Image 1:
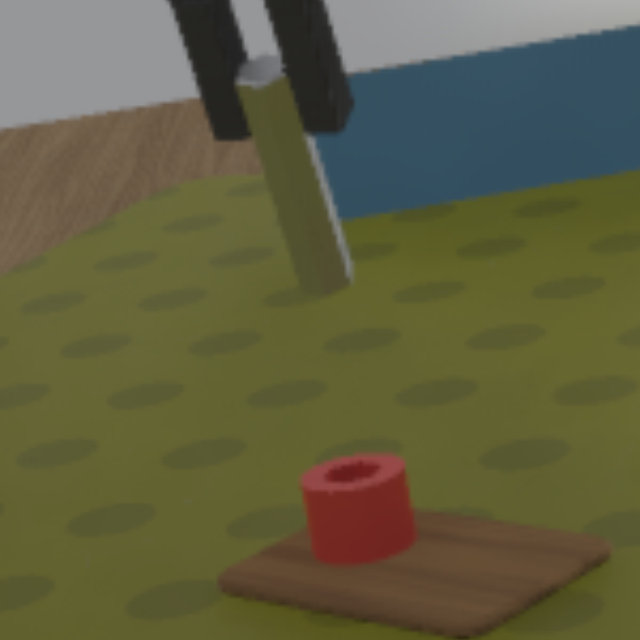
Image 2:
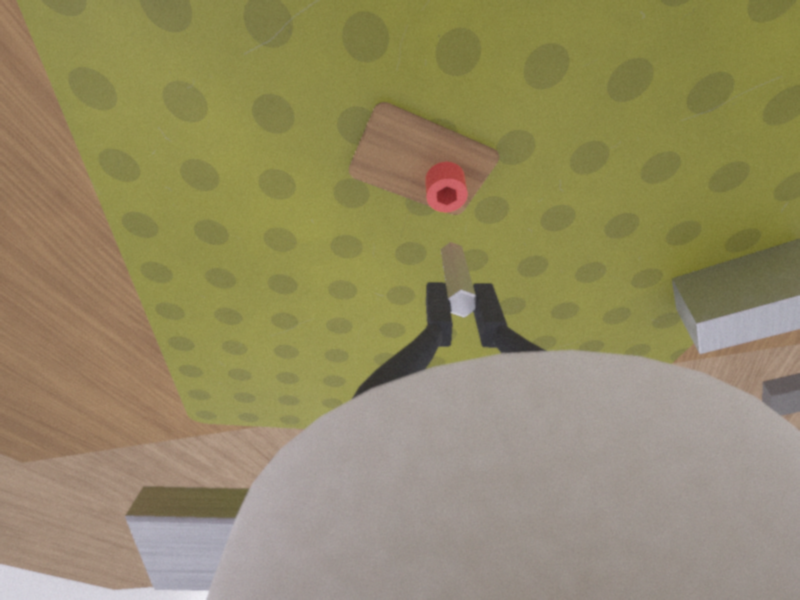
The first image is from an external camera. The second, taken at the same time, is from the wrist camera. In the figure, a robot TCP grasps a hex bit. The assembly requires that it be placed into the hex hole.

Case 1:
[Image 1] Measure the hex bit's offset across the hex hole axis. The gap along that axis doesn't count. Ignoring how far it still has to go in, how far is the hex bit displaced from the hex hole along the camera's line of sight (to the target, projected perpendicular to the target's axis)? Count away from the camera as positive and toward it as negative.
+3.0 mm

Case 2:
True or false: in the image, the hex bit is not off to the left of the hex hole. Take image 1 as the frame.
True

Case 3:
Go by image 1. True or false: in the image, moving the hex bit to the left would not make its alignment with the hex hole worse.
True

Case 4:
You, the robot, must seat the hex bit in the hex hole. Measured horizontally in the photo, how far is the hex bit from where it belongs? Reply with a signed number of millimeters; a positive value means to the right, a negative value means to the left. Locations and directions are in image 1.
+1.4 mm

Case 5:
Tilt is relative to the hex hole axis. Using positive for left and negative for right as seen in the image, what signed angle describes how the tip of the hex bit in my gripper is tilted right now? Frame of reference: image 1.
-6°

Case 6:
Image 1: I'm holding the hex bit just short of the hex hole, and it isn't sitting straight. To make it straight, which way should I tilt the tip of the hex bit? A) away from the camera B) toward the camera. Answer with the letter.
B

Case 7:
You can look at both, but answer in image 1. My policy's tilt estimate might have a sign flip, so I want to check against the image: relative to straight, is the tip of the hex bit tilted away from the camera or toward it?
The tip is tilted away from the camera.
